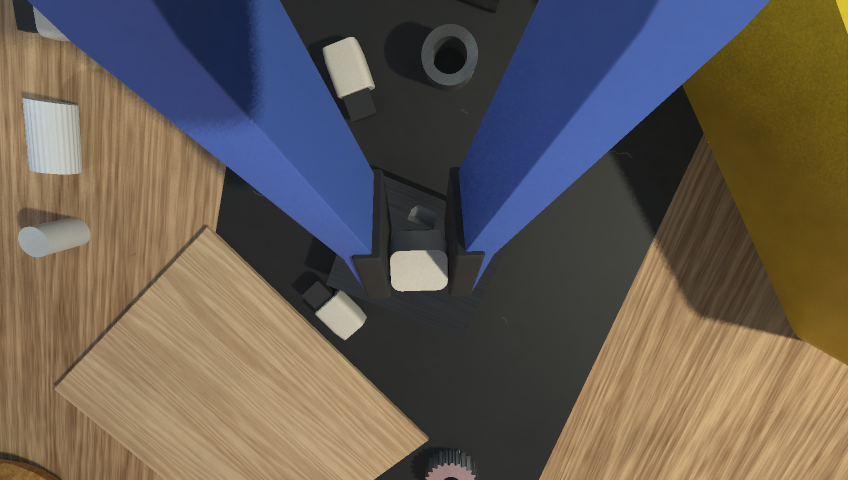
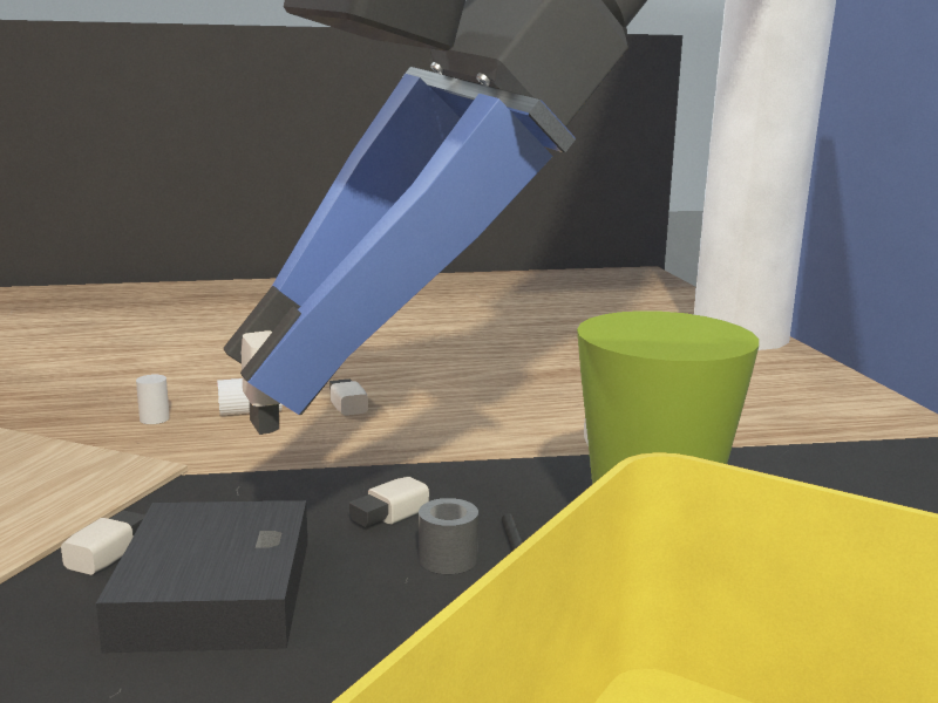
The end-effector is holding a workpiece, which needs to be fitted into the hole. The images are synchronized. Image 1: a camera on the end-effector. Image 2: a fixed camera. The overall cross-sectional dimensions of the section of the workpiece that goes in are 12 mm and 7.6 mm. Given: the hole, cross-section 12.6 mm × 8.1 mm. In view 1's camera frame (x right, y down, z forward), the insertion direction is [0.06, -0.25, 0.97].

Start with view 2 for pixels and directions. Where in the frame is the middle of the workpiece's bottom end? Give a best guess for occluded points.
(265, 426)

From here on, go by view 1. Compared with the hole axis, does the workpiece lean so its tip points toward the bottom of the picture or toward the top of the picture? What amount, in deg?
Down, 0.2 degrees

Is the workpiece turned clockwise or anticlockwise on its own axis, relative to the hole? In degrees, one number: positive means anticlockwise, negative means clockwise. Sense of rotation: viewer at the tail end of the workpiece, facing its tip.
23.6

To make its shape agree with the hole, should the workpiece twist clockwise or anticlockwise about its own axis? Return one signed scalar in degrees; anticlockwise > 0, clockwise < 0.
-23.6

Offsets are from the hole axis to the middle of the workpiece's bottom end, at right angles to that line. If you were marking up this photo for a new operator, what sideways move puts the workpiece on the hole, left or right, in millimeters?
Left, 1 mm

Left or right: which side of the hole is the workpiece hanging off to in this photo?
right

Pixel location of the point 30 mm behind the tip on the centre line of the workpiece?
(419, 268)

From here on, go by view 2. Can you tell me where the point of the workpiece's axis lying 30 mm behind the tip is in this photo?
(263, 344)

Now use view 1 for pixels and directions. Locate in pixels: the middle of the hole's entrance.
(423, 216)

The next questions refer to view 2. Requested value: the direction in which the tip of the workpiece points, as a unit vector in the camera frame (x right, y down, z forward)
[-0.06, 0.93, 0.36]

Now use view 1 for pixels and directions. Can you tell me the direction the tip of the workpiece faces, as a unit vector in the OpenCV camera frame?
[-0.02, -0.25, 0.97]

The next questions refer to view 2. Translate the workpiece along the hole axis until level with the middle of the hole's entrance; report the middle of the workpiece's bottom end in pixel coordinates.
(271, 539)

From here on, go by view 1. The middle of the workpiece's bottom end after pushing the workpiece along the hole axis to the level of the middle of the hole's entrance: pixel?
(425, 215)

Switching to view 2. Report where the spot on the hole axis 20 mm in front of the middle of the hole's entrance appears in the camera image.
(266, 488)

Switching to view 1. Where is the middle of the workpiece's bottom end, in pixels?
(418, 240)

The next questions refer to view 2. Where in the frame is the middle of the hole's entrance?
(269, 539)

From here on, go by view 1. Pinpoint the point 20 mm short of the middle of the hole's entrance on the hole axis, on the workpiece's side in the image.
(420, 226)

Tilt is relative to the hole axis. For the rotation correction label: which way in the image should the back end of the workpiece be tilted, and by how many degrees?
Left, 4.7°

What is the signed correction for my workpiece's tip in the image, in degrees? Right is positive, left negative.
4.7°

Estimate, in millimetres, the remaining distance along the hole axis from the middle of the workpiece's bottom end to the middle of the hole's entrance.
44 mm

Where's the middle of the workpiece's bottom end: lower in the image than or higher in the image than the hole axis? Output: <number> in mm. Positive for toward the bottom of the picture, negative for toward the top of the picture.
0
